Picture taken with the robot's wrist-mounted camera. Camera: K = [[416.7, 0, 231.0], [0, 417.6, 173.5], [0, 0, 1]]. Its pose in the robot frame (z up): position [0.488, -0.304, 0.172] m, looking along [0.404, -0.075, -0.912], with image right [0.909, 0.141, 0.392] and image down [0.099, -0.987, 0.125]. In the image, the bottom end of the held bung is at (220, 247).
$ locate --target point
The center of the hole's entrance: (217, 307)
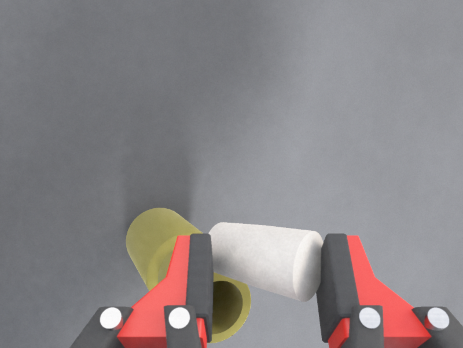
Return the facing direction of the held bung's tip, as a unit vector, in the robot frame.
[-0.49, -0.10, -0.87]
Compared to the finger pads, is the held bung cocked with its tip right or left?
Left
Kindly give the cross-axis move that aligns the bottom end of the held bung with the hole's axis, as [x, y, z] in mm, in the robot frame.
[4.4, -21.1, 0.0]
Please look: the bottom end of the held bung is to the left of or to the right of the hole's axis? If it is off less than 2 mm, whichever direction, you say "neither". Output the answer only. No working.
neither
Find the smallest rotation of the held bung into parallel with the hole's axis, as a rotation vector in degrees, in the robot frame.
[6, -29, 0]
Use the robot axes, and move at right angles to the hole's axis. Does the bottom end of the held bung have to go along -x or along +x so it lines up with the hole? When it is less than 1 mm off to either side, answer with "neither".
+x
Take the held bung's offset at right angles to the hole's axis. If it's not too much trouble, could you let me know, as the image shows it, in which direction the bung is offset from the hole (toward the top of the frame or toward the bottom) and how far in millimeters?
Toward the top of the frame, 22 mm
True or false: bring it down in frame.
True
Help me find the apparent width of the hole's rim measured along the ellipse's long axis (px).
57 px
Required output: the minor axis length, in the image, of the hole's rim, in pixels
47 px
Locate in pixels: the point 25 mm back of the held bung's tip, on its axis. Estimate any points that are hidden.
(294, 262)
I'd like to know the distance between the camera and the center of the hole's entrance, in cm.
14.0 cm
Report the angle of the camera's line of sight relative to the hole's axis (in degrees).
33°
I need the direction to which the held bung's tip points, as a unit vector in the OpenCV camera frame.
[-0.80, -0.06, 0.60]
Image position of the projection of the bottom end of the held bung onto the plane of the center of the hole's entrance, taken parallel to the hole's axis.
(213, 242)
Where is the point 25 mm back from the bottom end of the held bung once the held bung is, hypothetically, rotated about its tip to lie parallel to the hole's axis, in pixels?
(257, 276)
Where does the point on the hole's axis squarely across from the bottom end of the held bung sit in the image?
(223, 314)
